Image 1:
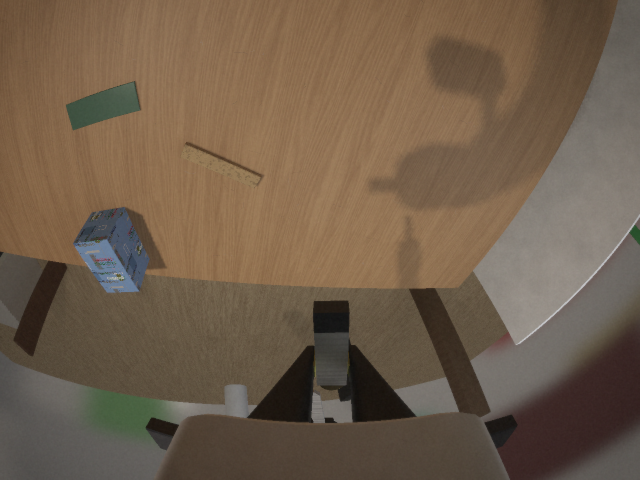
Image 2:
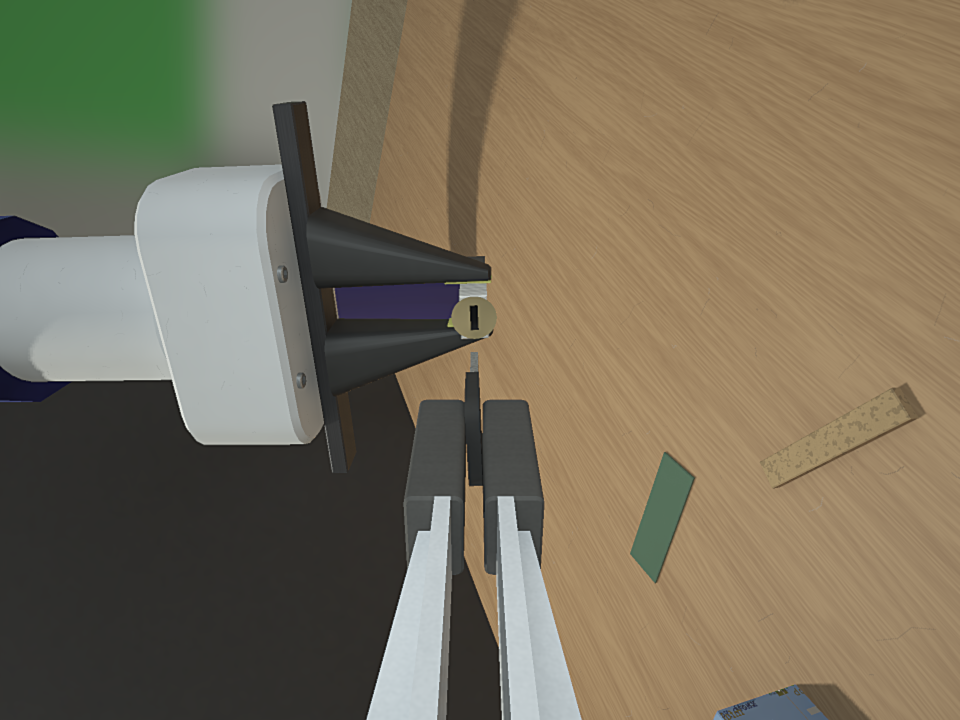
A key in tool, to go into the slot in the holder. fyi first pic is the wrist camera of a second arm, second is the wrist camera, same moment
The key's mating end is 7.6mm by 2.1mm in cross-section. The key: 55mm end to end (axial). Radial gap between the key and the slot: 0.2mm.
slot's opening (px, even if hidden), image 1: [331, 379]
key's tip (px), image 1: [311, 390]
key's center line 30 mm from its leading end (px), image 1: [318, 420]
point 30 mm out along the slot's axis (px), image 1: [331, 412]
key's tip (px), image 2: [475, 360]
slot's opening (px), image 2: [474, 317]
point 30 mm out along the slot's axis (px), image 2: [474, 359]
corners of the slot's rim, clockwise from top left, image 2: [469, 305], [477, 305], [478, 330], [470, 330]
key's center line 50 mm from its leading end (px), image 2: [473, 439]
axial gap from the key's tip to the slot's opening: 9.2 mm
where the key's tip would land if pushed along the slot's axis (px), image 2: [474, 348]
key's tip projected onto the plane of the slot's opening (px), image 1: [310, 379]
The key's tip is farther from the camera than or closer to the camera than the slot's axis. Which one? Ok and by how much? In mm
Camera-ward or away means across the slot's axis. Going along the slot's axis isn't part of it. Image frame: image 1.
farther, 0.4 mm
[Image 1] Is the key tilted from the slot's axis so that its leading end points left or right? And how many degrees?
left, 4°
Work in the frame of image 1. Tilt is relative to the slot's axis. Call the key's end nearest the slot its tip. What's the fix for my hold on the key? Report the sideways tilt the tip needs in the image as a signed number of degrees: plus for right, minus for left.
4°
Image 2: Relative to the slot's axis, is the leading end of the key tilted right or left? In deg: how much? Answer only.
0°
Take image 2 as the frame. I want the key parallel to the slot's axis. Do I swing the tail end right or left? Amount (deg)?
0°
